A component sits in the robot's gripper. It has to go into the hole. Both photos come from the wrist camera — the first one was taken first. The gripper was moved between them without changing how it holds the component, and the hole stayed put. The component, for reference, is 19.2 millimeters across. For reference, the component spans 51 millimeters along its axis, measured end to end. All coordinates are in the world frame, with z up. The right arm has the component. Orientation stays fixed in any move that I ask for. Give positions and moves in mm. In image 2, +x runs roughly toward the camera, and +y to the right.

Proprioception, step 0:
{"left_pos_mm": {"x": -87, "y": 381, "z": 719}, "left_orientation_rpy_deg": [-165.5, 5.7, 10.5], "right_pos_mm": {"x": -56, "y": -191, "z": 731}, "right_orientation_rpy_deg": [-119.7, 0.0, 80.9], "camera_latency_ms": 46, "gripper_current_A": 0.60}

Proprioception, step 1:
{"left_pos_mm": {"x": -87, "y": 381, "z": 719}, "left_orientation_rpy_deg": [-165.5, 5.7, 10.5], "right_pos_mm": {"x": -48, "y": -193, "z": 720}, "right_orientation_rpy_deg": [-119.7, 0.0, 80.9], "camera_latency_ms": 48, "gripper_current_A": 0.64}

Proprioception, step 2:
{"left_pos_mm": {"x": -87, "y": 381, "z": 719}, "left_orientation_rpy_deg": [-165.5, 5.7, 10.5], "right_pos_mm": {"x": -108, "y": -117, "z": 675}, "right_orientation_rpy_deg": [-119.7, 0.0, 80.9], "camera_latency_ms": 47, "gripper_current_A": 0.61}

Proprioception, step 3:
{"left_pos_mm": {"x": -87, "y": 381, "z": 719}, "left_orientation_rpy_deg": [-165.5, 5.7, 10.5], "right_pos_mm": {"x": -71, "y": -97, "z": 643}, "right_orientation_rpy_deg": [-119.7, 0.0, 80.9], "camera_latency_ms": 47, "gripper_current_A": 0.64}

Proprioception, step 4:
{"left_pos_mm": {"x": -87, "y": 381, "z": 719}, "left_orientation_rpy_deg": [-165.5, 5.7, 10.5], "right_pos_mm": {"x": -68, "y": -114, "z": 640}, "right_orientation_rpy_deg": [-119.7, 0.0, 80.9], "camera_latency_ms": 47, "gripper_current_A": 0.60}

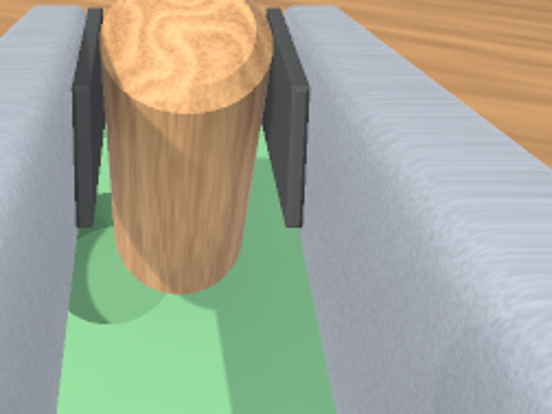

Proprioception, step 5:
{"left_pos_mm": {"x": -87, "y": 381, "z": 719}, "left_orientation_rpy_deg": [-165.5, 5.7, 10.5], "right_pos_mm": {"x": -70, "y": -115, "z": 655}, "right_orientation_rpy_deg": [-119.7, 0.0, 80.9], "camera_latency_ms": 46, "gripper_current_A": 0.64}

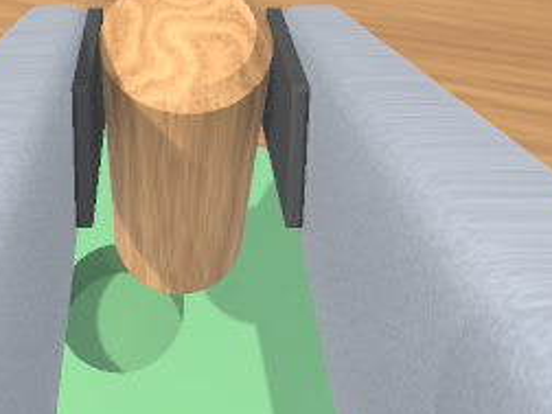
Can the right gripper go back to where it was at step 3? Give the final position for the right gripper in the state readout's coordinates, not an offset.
{"x": -71, "y": -97, "z": 643}
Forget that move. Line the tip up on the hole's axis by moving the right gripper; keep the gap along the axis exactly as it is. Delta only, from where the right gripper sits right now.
{"x": -1, "y": -9, "z": 0}
